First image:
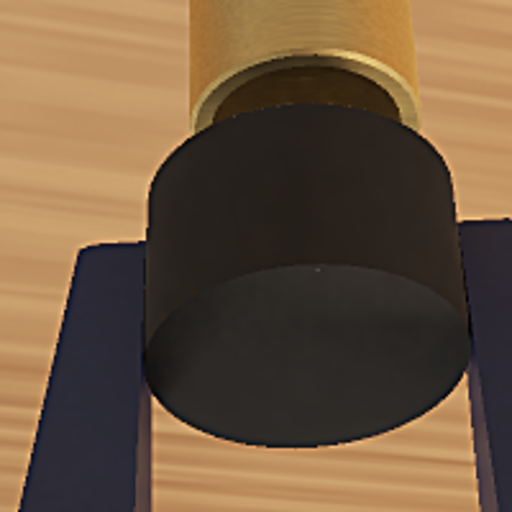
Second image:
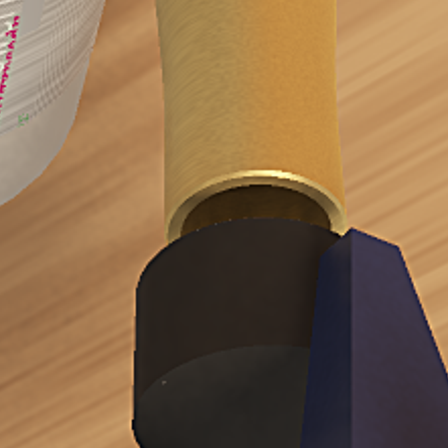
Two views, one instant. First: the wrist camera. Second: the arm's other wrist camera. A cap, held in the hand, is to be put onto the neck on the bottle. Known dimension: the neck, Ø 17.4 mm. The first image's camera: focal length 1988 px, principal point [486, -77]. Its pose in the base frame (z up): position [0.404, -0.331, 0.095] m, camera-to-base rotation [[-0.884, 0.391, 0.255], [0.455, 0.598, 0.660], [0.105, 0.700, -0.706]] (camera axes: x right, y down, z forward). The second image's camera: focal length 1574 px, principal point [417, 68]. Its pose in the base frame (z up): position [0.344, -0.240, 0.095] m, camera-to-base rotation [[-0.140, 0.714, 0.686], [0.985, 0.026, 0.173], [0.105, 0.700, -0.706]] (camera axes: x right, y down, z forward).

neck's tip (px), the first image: [306, 128]
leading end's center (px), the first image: [301, 199]
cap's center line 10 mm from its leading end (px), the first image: [306, 314]
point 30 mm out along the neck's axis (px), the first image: [326, 488]
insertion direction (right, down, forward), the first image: [-0.11, -0.70, 0.71]
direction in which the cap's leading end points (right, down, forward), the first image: [-0.10, -0.70, 0.71]
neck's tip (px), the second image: [256, 234]
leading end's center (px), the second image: [257, 292]
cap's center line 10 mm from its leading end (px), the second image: [261, 383]
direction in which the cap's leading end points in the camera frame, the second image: [-0.10, -0.70, 0.71]
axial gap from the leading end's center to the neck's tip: 6 mm
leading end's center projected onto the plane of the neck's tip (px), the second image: [255, 239]
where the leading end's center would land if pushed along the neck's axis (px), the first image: [298, 131]

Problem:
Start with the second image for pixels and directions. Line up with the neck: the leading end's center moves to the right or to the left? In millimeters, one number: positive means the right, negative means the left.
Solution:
0

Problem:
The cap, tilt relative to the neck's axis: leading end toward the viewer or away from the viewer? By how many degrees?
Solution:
toward, 0.1 deg
